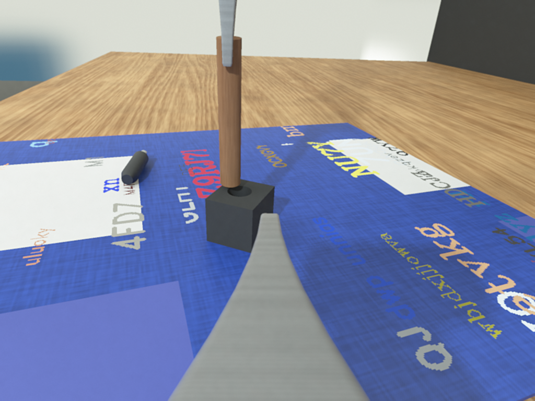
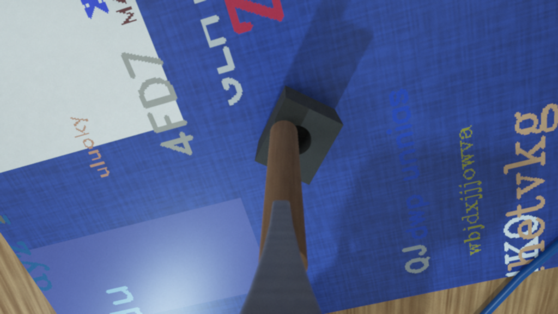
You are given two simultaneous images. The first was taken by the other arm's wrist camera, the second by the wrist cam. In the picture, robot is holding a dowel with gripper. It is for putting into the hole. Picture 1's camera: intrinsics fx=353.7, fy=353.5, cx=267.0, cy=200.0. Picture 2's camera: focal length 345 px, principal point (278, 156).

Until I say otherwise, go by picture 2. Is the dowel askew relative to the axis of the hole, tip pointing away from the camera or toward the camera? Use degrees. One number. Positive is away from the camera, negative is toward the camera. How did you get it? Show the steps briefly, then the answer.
If it were straight, the dowel would be seen about 18° from end-on
It's seen about 24° from end-on
Its rear end leans 24 - 18 = 6° away from the camera, so its tip points toward the camera
So: -6

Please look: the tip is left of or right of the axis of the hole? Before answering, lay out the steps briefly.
Tip at (283, 133), hole at (295, 140)
Gap along the axis ≈ 3.2 mm
Pushed straight in, it lands at (283, 130)
Its miss has a component of 11.3 px left
Scale that way ≈ 2.44 px/mm
Offset = 11.3 / 2.44 = 4.6 mm
So: Left

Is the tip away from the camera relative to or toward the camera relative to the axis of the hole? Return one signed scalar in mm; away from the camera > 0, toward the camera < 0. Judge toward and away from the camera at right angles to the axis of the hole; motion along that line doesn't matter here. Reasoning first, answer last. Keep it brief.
Picture 2: tip at (283, 133), hole at (295, 140)
Picture 1: tip at (230, 182), hole at (239, 191)
Let g be the gap along the axis, d the offset away from picture 2's camera, and s the offset to the right in picture 2
s ≈ -4.6 mm
In picture 2 it looks -3.4 mm out along the axis: 0.34 g + 0.94 d + 0.05 s = -3.4
In picture 1 it looks 4.8 mm out along the axis: 0.9 g - 0.44 d + 0.03 s = 4.8
Solving: g = 3.3 mm, d = -4.6 mm
So: -4.6

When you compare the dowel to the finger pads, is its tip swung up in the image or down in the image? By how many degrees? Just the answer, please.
Up, 10 degrees
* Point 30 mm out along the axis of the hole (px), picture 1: (240, 136)
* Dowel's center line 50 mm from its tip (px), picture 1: (229, 87)
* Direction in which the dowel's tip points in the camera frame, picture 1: [-0.05, 0.83, 0.55]
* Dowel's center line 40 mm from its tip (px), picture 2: (283, 187)
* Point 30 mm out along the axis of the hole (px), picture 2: (298, 170)
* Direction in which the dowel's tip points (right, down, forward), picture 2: [0.01, -0.47, 0.88]
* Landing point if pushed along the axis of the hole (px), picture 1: (230, 187)

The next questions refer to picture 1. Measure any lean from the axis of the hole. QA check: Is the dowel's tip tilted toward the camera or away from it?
The tip is tilted 6° away from the camera.

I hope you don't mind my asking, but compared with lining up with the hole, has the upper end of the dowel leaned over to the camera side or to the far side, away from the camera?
Camera side
